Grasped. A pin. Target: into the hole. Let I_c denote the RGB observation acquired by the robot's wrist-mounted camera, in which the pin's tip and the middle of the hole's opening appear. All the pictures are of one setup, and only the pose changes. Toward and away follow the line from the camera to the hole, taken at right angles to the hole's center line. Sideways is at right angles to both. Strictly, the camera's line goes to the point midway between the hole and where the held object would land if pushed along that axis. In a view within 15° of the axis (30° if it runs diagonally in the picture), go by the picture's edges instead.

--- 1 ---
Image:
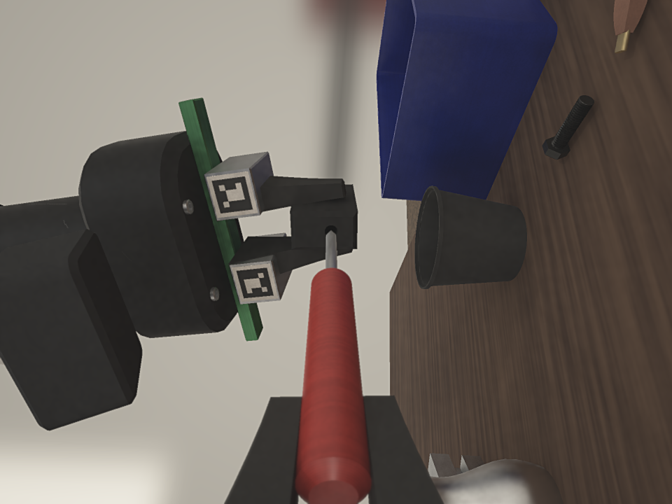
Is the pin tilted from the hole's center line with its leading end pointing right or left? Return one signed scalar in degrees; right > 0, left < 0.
0
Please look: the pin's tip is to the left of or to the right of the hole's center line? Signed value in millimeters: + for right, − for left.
0.0
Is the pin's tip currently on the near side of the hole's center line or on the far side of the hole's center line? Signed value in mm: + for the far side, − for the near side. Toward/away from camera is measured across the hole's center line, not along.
-0.6
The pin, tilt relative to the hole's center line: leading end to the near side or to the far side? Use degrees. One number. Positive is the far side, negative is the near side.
0

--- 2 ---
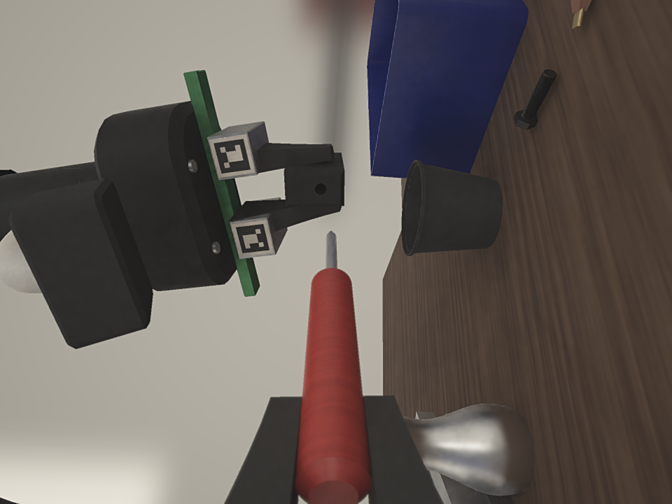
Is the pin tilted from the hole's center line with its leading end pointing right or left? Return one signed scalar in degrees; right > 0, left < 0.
1
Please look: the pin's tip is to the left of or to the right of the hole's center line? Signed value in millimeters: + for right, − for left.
3.6
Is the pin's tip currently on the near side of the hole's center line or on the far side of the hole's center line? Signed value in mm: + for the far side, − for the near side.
8.0
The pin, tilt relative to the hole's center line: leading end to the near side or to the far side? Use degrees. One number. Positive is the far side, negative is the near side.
0

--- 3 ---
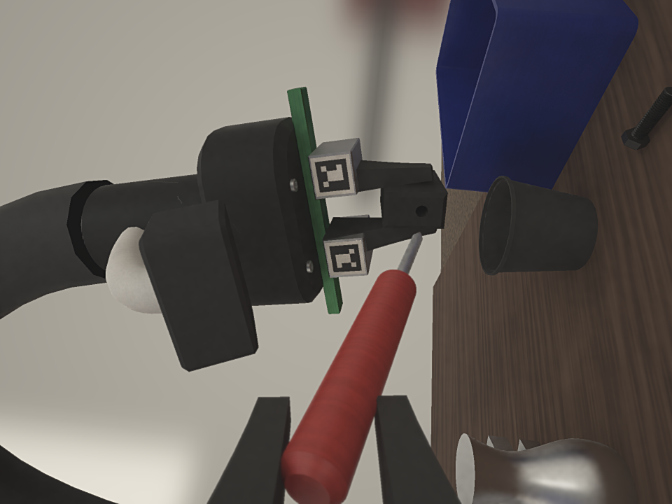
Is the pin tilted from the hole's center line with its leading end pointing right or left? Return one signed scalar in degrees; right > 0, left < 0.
15
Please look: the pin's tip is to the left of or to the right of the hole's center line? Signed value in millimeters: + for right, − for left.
-3.0

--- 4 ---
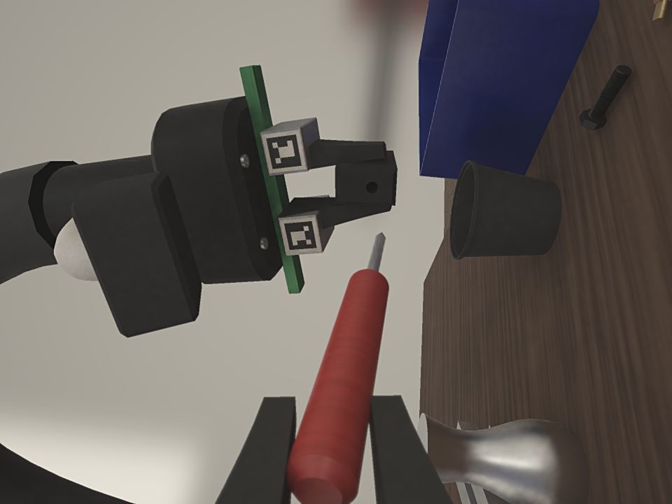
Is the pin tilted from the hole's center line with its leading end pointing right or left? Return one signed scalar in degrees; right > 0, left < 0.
6
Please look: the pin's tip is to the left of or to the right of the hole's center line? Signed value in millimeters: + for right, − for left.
2.9
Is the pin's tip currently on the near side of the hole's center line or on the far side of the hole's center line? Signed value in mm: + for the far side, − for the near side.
10.1
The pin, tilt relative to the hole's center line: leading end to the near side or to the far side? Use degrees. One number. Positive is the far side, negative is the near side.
1

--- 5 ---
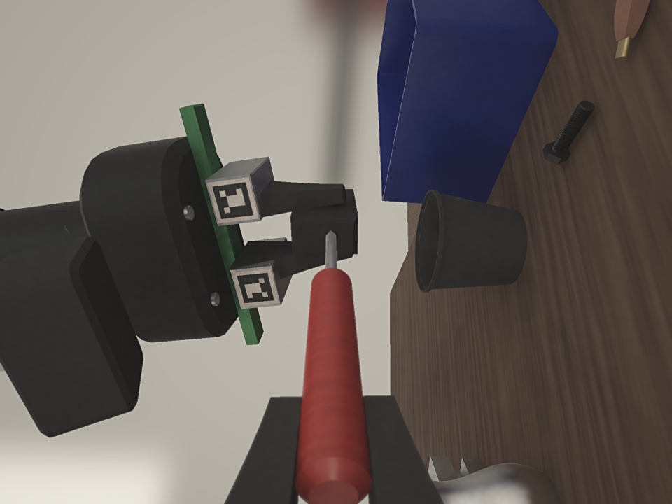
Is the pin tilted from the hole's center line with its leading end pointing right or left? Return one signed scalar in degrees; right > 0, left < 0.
0
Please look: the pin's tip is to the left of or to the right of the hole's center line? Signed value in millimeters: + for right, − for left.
-0.2
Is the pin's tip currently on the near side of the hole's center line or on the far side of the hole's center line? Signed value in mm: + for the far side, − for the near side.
-2.5
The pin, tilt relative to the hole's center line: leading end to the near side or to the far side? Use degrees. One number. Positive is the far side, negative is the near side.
0

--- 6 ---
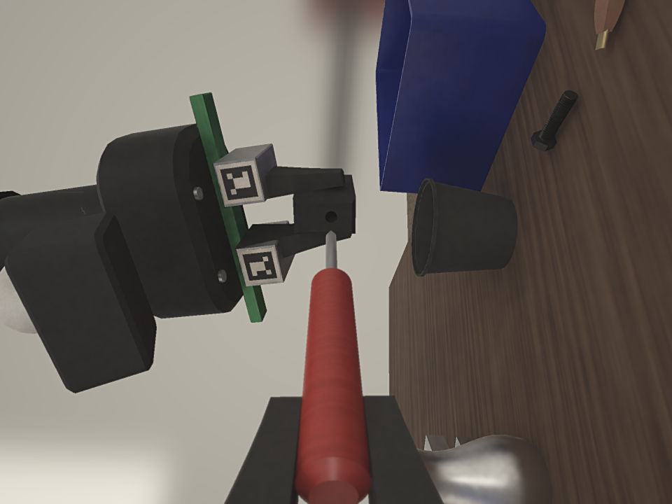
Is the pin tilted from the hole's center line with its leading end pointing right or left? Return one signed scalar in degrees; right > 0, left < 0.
0
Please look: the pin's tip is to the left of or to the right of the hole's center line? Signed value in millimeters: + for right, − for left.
-0.1
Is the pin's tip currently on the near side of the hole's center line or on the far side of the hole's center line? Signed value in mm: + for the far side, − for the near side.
0.3
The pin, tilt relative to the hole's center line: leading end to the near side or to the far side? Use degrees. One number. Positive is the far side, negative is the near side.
0

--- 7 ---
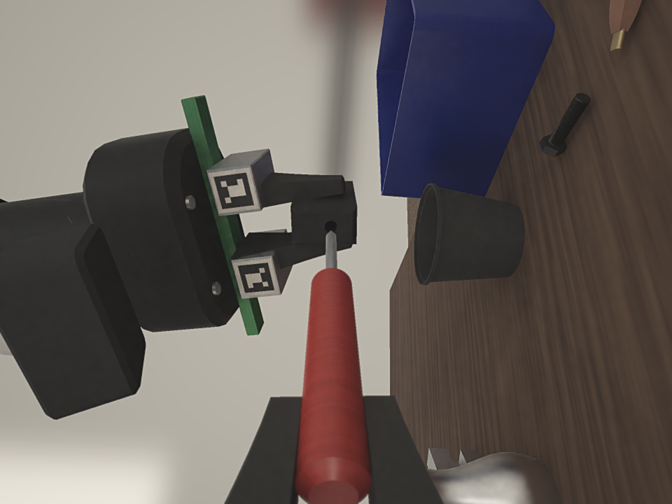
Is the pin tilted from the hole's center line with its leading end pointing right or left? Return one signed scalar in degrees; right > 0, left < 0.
0
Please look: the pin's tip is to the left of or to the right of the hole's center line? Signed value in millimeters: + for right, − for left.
0.0
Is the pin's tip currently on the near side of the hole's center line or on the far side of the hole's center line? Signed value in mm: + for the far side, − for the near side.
0.0
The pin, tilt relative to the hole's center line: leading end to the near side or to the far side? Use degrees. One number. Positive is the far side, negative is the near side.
0

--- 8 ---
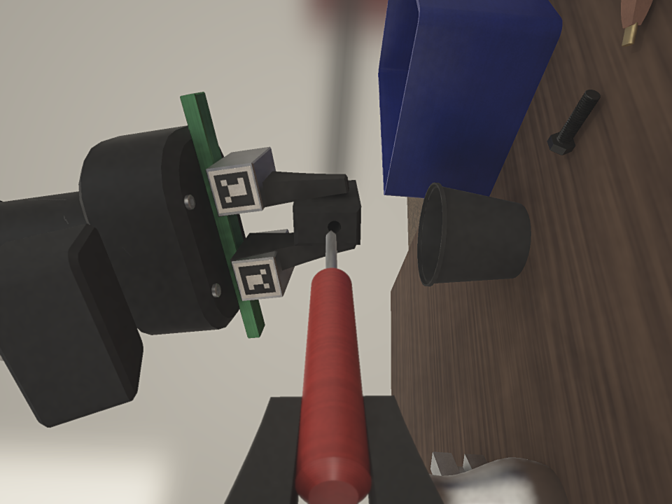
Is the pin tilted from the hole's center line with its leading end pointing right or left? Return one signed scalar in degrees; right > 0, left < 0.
0
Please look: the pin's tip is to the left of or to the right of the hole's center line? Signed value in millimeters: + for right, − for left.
-1.1
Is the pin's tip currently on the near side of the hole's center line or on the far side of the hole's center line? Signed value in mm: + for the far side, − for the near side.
1.5
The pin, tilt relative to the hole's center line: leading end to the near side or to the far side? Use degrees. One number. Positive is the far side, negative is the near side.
0
